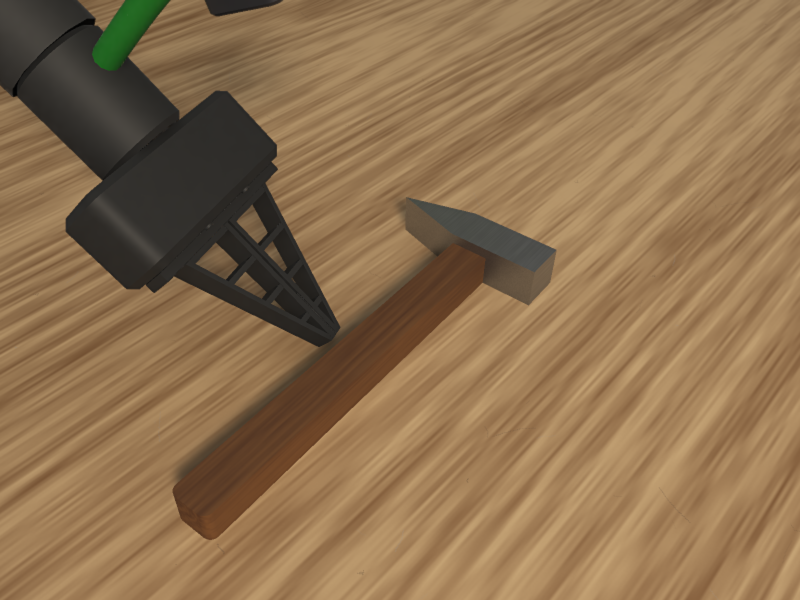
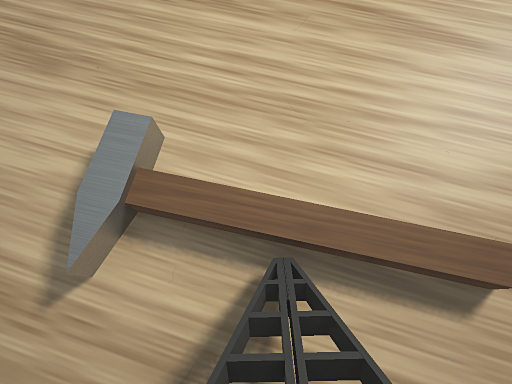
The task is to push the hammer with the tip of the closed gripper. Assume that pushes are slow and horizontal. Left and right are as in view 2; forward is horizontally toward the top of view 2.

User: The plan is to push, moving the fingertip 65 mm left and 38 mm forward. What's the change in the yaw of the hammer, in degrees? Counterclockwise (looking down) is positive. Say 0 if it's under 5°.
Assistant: 15
